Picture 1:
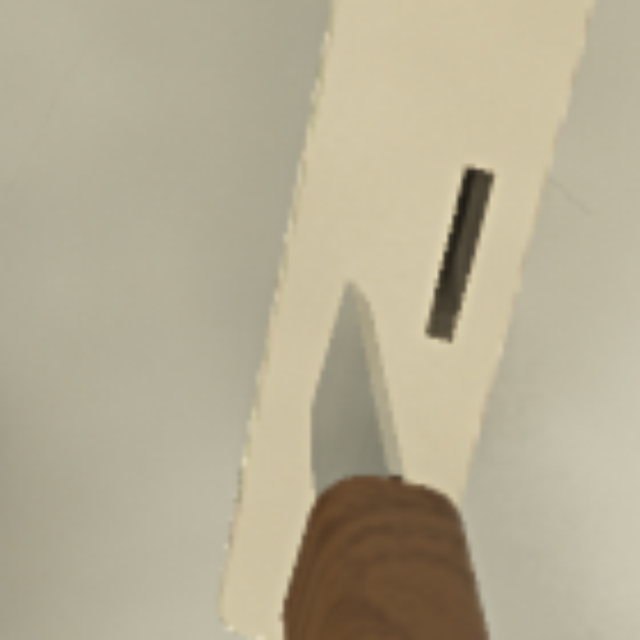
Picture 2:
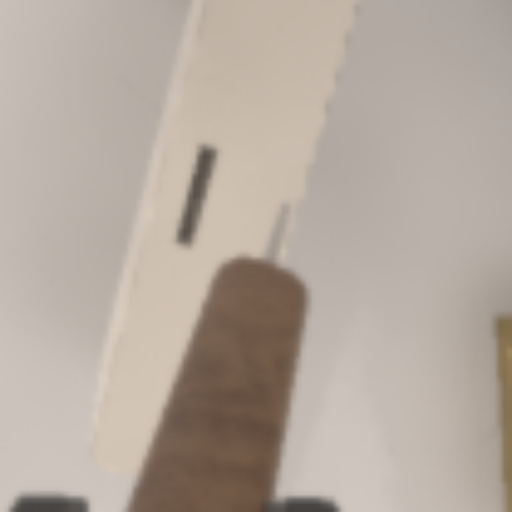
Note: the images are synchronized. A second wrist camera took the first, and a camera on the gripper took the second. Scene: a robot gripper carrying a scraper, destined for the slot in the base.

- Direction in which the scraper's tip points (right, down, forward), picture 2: [0.17, -0.47, 0.87]
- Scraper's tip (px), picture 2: [273, 238]
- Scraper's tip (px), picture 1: [332, 343]
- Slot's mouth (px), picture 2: [196, 196]
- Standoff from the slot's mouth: 22.0 mm

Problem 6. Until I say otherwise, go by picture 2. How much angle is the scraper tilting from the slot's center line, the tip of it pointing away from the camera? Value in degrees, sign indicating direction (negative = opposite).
4

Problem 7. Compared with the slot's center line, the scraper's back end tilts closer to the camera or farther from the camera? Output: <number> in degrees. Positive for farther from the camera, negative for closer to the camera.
-4
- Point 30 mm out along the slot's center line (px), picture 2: [198, 253]

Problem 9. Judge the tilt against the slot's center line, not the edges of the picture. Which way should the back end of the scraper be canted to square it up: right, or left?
It should be canted right.
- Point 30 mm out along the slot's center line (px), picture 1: [454, 379]
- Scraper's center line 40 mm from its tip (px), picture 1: [369, 559]
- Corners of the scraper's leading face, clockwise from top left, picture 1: [346, 280], [353, 281], [318, 404], [312, 403]

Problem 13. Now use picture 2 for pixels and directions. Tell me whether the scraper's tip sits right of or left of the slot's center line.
Right
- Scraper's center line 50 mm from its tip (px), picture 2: [244, 343]
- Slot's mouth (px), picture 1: [458, 256]
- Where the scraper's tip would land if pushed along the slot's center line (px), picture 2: [266, 198]
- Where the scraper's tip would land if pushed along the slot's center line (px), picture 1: [343, 255]
